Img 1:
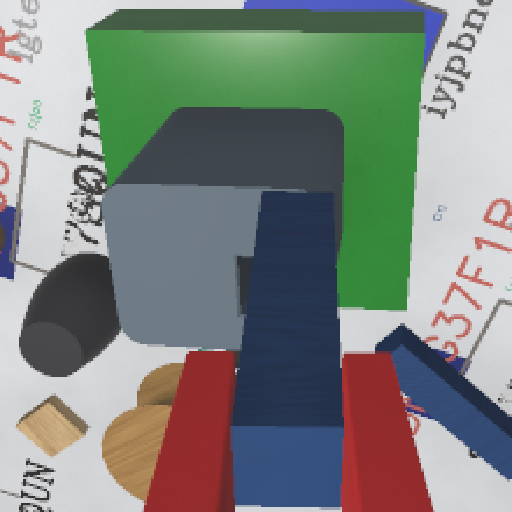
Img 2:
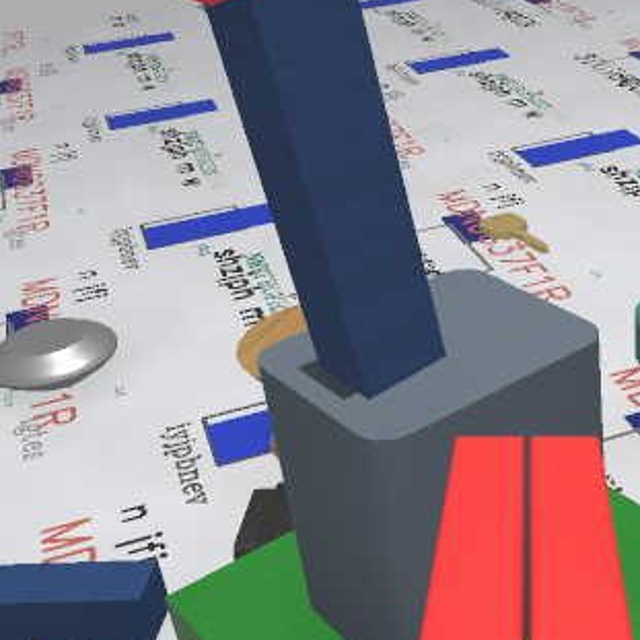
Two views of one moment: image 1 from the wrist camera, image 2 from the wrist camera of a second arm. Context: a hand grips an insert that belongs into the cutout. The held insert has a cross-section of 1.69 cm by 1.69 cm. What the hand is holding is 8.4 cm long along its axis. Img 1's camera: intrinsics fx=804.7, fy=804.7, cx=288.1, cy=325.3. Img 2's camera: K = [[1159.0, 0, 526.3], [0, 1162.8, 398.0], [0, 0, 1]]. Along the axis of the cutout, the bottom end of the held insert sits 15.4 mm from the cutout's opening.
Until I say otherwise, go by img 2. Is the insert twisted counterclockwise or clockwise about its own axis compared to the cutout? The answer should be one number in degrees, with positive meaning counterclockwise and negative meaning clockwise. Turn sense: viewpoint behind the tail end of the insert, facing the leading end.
-1.3

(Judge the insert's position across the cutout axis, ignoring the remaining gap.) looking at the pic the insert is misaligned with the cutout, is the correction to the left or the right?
to the left

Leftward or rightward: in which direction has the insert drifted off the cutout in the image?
Rightward

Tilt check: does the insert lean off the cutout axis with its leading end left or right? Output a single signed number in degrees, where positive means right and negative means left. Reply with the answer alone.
6.1

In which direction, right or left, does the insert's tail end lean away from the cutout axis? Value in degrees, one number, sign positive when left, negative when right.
6.1

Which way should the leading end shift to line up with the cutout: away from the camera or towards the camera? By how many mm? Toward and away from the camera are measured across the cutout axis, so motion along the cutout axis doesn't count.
28.2 mm away

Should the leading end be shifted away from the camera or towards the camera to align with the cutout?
Away
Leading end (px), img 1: x=297, y=223
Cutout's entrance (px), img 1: x=271, y=288
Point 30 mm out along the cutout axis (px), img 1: x=252, y=348
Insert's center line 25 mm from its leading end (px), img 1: x=295, y=275
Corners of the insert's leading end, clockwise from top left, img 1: x=261, y=191, x=333, y=191, x=331, y=255, x=262, y=254
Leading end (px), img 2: x=382, y=361
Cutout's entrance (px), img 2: x=357, y=364
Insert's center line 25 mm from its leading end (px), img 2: x=347, y=238
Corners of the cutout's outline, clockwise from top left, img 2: x=296, y=365, x=369, y=333, x=418, y=362, x=344, y=397
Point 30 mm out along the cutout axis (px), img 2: x=335, y=230
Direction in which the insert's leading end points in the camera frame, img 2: [0.17, 0.81, 0.56]
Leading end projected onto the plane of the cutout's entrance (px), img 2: x=393, y=432
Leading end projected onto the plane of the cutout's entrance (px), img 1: x=304, y=198
